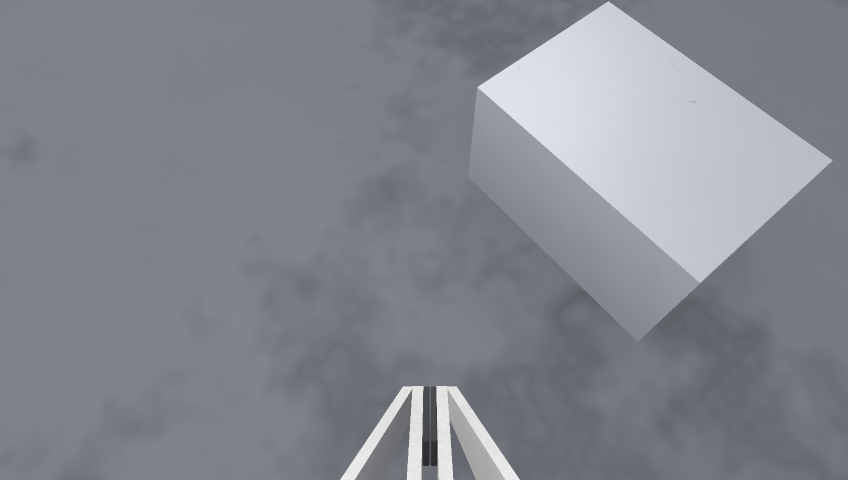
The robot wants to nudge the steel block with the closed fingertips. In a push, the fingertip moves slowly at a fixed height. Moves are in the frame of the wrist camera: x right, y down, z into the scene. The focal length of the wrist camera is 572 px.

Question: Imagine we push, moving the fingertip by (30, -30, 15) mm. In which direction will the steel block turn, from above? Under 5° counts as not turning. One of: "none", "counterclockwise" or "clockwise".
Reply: none

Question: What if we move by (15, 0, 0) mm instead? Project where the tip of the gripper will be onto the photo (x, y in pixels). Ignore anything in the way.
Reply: (519, 398)

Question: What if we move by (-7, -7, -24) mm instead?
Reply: (378, 397)

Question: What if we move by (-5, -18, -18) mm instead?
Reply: (393, 305)
